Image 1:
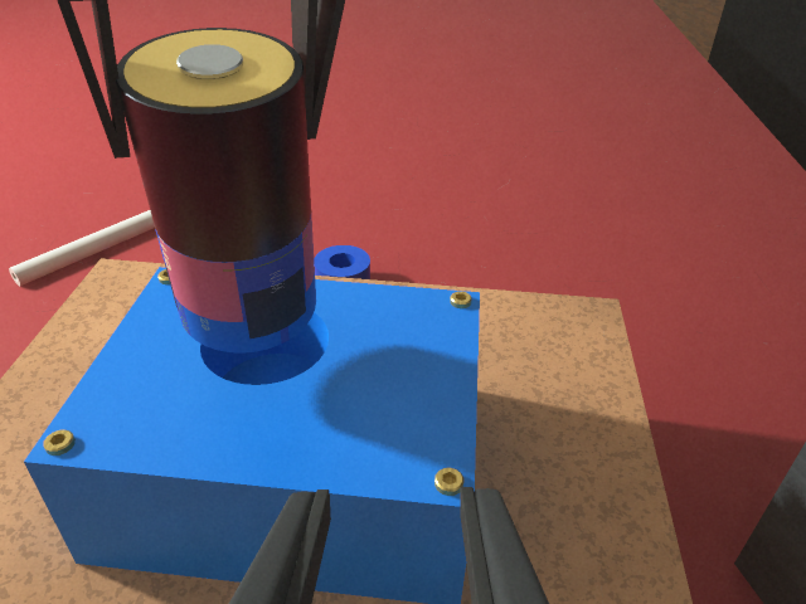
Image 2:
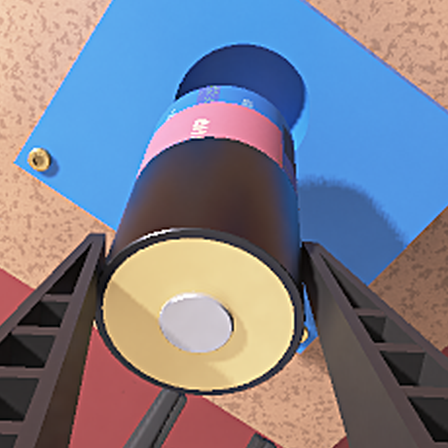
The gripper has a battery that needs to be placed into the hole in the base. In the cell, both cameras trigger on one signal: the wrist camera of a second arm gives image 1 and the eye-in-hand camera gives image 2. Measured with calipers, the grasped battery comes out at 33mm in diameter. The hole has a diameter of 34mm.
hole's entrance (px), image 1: (265, 339)
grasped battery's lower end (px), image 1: (248, 302)
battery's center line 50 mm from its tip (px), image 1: (219, 119)
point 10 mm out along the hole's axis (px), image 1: (261, 310)
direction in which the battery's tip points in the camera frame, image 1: [-0.05, 0.70, 0.71]
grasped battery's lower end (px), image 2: (221, 154)
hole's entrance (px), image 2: (240, 114)
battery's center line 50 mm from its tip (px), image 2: (202, 279)
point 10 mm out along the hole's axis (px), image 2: (240, 124)
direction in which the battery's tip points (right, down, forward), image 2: [0.15, -0.54, 0.83]
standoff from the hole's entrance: 18 mm
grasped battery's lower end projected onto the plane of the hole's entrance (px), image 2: (223, 133)
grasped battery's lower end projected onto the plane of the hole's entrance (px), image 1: (257, 356)
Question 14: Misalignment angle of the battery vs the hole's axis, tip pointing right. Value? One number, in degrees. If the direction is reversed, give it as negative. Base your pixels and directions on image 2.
1.8
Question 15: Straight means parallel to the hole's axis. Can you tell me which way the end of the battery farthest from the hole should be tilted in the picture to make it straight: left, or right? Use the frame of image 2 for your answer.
Right
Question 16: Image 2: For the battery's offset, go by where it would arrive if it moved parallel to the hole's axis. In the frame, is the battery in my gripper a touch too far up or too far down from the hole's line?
down
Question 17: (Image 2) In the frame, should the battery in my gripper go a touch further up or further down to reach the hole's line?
up
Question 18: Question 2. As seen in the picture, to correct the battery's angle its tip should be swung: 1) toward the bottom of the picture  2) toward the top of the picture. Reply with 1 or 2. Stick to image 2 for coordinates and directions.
1
